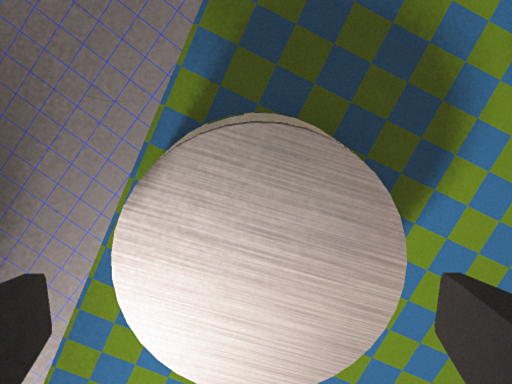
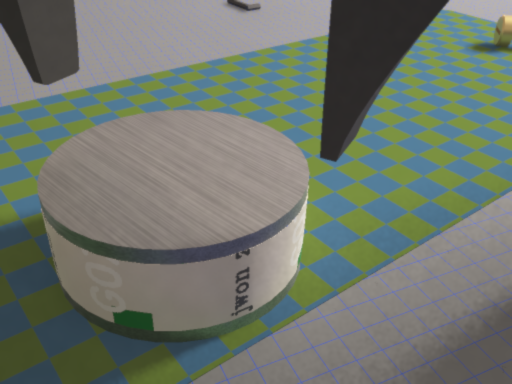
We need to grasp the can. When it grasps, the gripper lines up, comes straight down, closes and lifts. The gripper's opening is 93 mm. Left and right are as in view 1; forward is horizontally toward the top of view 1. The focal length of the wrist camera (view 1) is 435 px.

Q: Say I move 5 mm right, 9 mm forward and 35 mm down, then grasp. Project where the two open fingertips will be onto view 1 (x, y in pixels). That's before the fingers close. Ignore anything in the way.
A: (110, 219) and (407, 219)

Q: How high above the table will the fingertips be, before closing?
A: 21 mm

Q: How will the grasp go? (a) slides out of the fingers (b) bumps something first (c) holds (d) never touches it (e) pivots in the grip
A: c

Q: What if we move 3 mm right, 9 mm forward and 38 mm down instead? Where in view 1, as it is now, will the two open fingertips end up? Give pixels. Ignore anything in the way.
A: (108, 215) and (400, 215)

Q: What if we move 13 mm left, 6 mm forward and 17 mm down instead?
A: (24, 253) and (366, 253)
